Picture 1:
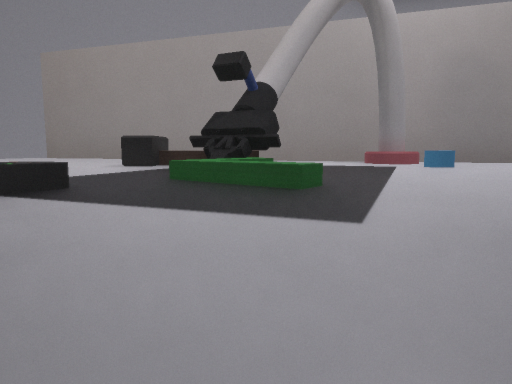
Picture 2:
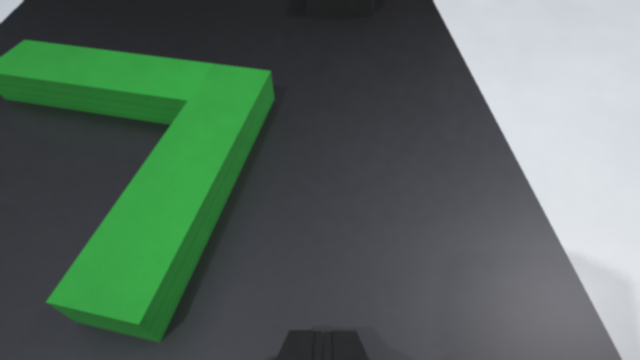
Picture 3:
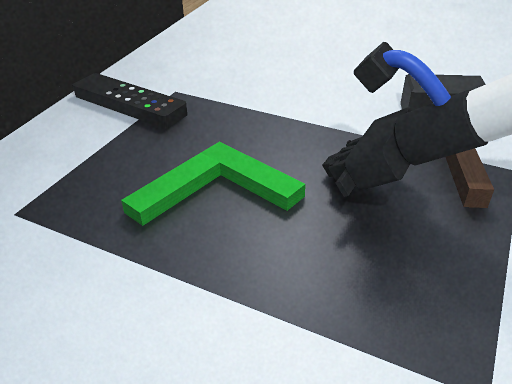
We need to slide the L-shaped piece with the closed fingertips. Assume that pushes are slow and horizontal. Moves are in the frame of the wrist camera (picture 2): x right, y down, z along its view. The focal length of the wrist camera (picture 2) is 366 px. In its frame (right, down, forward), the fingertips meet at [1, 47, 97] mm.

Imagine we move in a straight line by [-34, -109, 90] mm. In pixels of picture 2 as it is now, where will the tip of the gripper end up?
[255, 58]

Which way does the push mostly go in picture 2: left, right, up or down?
up

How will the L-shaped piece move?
It slides, and turns counterclockwise by about 10° (seen from above).

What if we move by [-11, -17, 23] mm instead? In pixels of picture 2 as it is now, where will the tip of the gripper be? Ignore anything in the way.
[288, 270]
